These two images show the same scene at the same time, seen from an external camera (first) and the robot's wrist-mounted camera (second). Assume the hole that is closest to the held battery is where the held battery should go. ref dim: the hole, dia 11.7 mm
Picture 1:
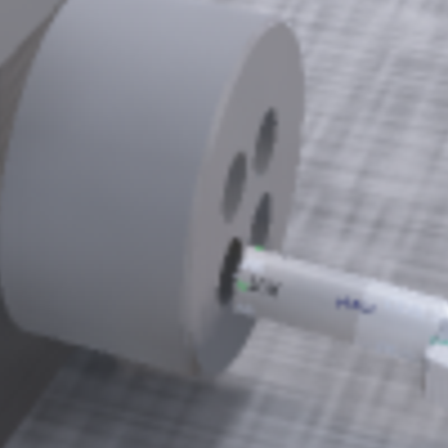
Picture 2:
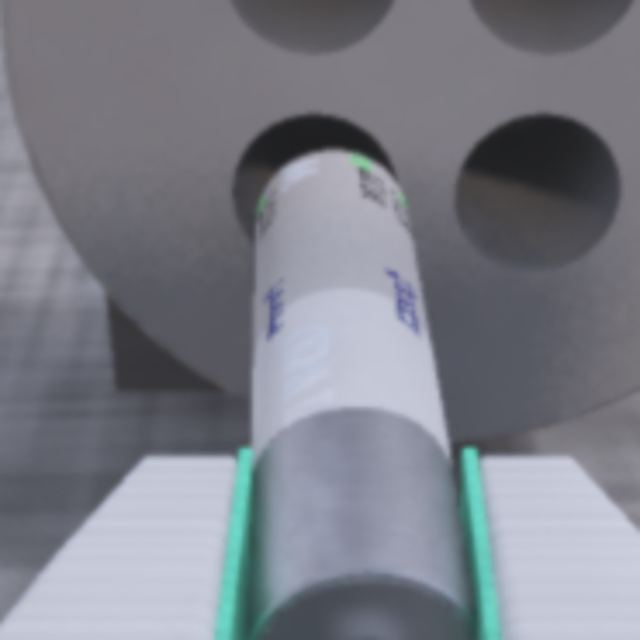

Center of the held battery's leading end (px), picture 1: (240, 278)
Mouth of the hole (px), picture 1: (230, 272)
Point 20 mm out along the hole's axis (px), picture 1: (355, 304)
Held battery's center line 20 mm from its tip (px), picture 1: (367, 314)
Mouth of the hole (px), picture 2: (315, 195)
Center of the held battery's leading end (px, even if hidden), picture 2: (332, 220)
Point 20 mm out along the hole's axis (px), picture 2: (306, 323)
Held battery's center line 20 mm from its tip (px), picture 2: (343, 373)
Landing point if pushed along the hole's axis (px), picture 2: (332, 213)
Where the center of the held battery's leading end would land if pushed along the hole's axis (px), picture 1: (231, 276)

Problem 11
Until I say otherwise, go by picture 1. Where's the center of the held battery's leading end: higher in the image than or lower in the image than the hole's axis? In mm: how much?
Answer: Lower, 0.4 mm

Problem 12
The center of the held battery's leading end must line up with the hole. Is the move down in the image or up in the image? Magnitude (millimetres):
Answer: Up, 0.4 mm

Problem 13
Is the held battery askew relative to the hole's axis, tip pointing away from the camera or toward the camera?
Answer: Toward

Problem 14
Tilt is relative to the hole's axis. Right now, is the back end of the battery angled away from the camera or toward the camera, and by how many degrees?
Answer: Away from the camera, 4 degrees

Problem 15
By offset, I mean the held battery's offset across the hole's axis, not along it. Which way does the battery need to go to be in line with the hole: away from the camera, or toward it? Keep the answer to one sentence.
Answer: It needs to go toward the camera.

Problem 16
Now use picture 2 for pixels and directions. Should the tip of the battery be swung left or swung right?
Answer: It should be swung right.

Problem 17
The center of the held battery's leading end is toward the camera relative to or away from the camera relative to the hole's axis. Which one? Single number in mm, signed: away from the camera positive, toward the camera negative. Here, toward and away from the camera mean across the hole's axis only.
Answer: 1.2

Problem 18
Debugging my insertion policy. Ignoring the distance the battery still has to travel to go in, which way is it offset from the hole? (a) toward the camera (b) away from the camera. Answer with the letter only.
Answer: b
